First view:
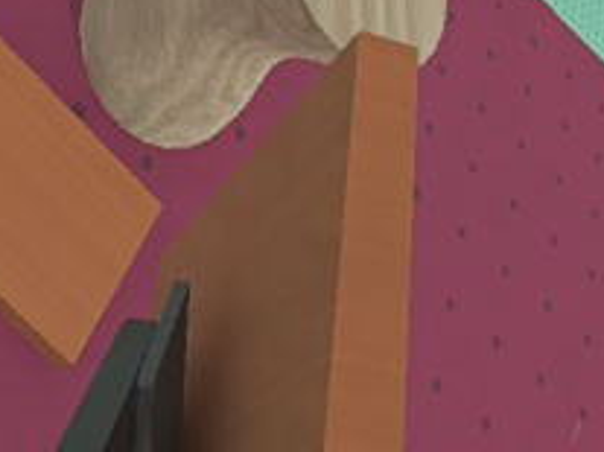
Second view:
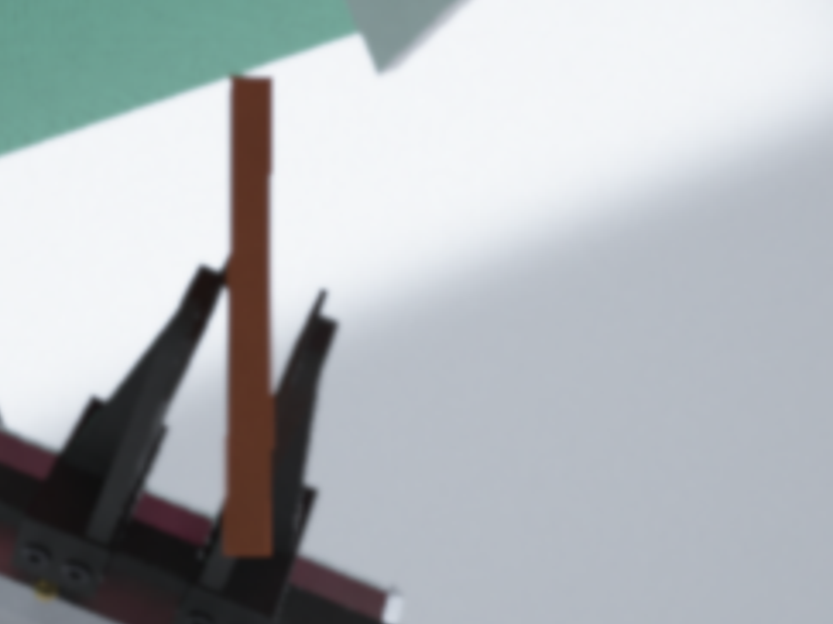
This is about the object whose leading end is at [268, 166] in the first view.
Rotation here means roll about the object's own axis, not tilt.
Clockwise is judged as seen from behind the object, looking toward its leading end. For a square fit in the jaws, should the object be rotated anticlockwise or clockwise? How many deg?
23 deg anticlockwise
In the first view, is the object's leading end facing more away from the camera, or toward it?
Away
